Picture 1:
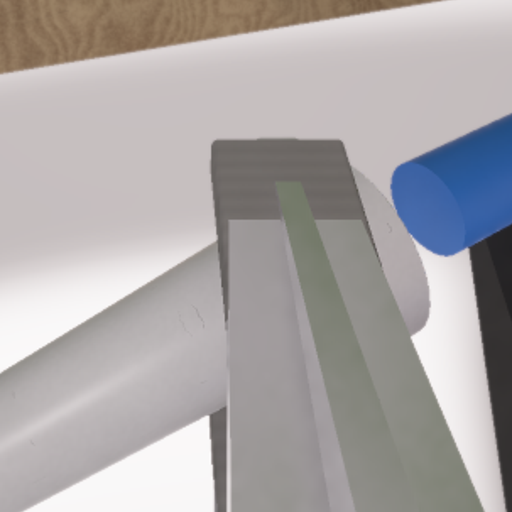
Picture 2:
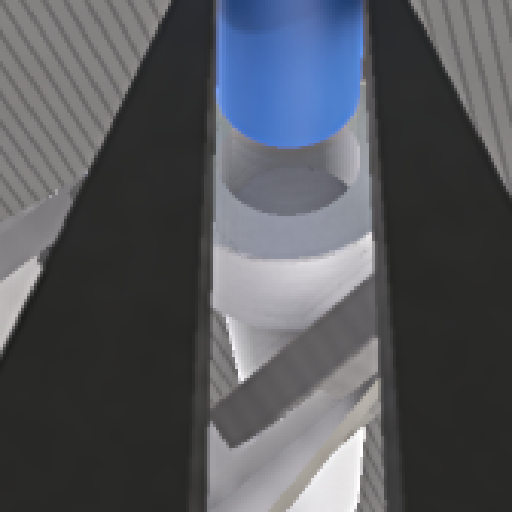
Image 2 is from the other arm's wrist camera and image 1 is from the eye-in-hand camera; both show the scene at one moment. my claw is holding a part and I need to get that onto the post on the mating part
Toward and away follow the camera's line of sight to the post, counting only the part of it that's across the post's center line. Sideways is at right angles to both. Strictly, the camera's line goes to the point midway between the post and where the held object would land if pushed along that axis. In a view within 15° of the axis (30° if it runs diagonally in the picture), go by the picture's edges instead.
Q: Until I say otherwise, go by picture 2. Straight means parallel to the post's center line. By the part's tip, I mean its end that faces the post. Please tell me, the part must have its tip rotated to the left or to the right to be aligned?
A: To the right.
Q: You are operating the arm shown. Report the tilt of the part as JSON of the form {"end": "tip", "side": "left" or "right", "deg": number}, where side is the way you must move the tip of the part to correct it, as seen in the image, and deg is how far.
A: {"end": "tip", "side": "right", "deg": 3}
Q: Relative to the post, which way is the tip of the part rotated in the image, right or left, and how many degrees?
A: Left, 3 degrees
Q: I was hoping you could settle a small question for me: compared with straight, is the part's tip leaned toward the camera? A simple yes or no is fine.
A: No
